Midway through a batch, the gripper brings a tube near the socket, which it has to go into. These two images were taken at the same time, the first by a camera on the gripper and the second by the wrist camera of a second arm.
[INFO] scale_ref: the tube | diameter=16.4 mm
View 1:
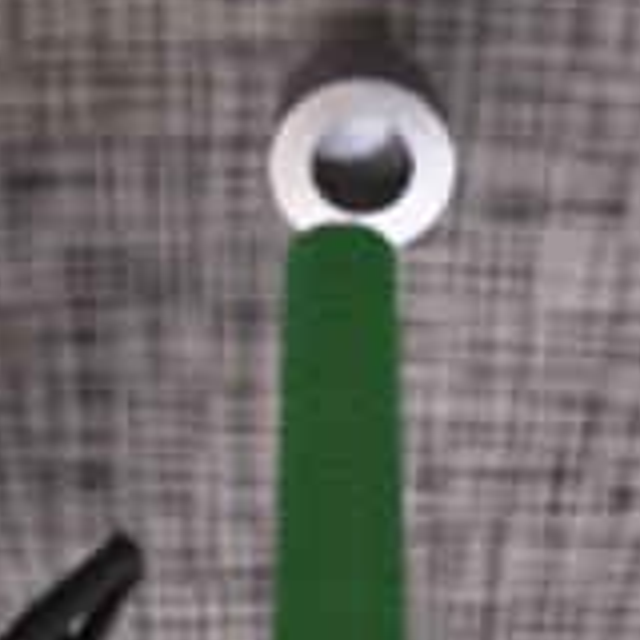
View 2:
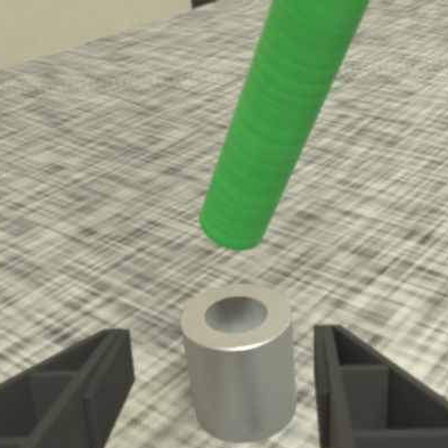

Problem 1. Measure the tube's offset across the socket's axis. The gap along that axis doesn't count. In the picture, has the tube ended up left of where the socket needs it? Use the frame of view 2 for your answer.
No
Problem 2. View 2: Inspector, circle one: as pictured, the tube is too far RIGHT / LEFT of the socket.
Right
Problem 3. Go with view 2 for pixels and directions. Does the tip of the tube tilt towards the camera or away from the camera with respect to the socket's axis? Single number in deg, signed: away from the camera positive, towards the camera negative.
19
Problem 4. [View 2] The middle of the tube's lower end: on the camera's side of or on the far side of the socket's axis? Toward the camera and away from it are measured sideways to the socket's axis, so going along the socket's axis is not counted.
Camera's side
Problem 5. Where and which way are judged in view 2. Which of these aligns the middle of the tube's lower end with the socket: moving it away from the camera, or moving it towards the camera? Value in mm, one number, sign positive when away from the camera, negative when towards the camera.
5.8
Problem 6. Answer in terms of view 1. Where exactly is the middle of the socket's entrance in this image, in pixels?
(362, 168)
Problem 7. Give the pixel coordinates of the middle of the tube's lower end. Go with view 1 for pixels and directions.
(341, 257)
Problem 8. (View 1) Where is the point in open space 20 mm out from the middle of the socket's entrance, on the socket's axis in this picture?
(364, 204)
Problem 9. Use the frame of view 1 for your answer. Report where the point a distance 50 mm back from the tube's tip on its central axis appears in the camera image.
(340, 551)
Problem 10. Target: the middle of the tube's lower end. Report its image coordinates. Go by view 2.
(231, 224)
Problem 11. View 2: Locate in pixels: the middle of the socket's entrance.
(236, 314)
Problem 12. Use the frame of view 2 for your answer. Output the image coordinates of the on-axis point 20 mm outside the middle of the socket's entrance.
(229, 251)
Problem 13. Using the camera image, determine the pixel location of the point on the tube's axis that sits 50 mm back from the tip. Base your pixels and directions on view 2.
(303, 43)
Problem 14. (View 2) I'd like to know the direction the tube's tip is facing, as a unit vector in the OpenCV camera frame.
[-0.34, 0.55, 0.76]
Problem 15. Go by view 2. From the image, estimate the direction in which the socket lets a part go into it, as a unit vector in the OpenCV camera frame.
[0.03, 0.79, 0.62]
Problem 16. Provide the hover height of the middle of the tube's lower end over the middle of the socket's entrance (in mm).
30.7 mm
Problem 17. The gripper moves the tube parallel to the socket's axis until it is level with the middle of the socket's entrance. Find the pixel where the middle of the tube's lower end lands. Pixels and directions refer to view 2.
(242, 326)
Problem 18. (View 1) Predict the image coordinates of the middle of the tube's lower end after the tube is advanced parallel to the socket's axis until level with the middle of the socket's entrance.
(340, 195)
